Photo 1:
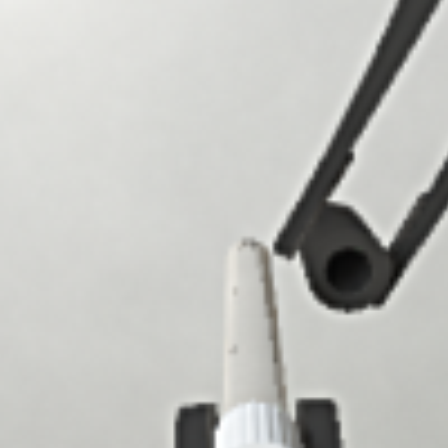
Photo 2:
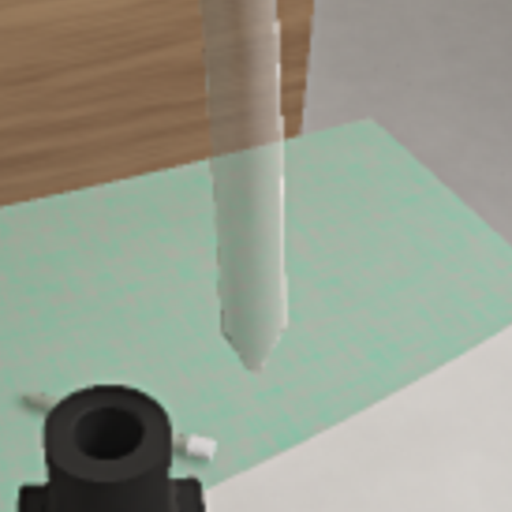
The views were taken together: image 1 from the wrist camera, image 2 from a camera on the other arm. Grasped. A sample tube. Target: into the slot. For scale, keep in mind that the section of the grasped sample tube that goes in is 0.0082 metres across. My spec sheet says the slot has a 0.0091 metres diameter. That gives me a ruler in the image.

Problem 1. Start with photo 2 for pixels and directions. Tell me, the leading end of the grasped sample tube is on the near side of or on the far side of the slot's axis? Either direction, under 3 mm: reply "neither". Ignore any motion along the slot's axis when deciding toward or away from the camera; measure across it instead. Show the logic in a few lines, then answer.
Tip at (254, 367), slot at (107, 431)
Gap along the axis ≈ 5.1 mm
Pushed straight in, it lands at (251, 392)
Its miss has a component of 41.6 px to the far side
Scale that way ≈ 5.65 px/mm
Offset = 41.6 / 5.65 = 7.4 mm
Answer: far side

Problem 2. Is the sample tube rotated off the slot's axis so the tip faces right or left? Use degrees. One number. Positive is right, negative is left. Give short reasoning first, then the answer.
Tip at (254, 367)
30 mm back along its center line: (247, 174)
If it were straight, that would be at (269, 187)
The difference has a component of 21.1 px left
At about 8.7 px/mm, that's 21.1 / 8.7 = 2.4 mm
Its back end leans asin(2.4 / 30) = 5° that way, so its tip points right
Answer: 5

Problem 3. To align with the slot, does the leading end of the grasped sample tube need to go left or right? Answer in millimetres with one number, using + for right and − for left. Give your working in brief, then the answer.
Tip at (254, 367), slot at (107, 431)
Gap along the axis ≈ 5.1 mm
Pushed straight in, it lands at (251, 392)
Its miss has a component of 143.5 px right
Scale that way ≈ 7.59 px/mm
Offset = 143.5 / 7.59 = 18.9 mm
Answer: -18.9

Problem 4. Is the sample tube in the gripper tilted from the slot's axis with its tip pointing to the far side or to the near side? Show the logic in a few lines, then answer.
If it were straight, the sample tube would be seen about 43° from end-on
It's seen about 48° from end-on
Its back end leans 48 - 43 = 5° to the far side, so its tip points to the near side
Answer: near side
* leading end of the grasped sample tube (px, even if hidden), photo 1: (248, 250)
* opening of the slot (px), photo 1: (348, 271)
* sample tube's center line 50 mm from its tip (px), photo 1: (252, 339)
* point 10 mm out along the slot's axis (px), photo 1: (353, 280)
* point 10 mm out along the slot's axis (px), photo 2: (104, 381)
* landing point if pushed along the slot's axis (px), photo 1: (248, 246)
